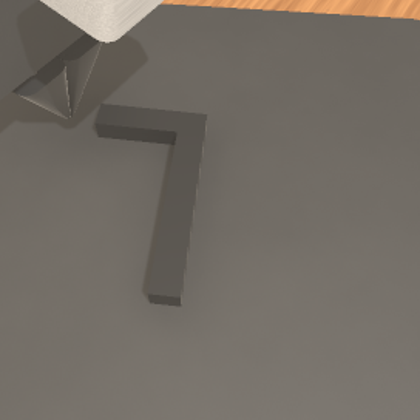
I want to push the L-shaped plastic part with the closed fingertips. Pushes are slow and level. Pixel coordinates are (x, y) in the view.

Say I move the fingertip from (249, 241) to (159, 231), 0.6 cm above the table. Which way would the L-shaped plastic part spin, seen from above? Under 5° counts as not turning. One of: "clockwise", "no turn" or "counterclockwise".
clockwise
